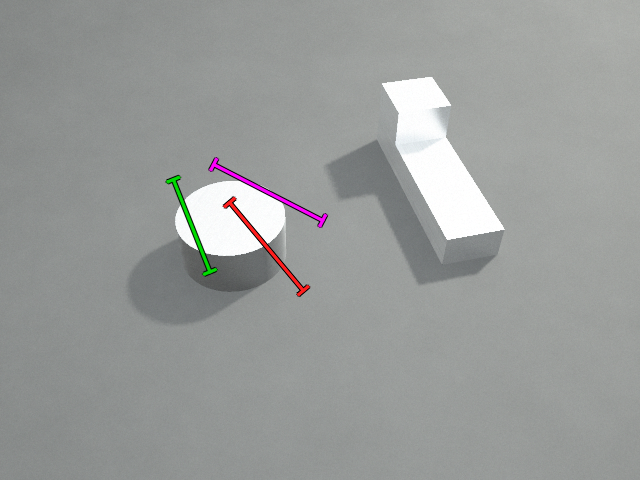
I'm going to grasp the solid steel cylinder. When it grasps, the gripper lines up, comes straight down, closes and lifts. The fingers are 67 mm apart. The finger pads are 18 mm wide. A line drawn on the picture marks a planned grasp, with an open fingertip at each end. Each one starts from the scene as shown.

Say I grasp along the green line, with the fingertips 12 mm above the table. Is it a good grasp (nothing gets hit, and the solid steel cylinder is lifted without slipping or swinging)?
No.

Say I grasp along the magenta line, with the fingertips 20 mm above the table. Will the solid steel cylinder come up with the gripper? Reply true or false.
false
